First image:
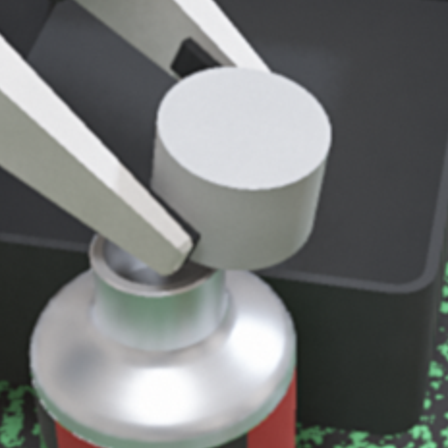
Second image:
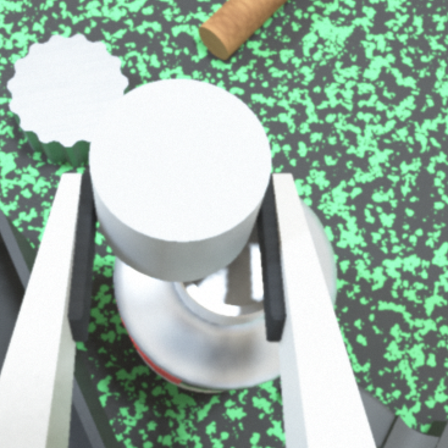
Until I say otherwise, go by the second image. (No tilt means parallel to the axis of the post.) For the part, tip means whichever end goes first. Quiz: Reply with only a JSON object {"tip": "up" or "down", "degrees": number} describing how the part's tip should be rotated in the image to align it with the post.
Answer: {"tip": "up", "degrees": 9}

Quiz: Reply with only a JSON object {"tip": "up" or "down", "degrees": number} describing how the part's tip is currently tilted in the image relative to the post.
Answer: {"tip": "down", "degrees": 9}

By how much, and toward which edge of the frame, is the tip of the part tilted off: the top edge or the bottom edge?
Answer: 9° toward the bottom edge

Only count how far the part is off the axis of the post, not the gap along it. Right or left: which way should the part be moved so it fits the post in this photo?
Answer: right

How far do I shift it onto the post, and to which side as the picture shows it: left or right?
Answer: 11.0 mm to the right

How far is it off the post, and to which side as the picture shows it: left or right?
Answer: 11.0 mm to the left

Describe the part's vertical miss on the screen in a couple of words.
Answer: Too far up

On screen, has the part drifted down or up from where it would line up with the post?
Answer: Up
